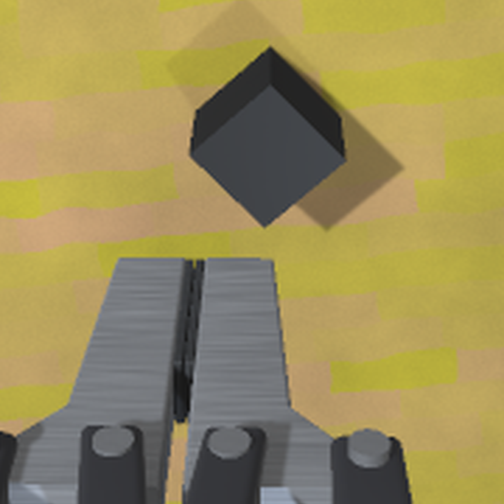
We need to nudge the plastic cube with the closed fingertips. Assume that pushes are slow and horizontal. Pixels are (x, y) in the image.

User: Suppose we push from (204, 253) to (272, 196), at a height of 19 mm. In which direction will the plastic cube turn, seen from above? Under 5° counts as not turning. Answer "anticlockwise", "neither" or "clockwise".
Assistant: anticlockwise
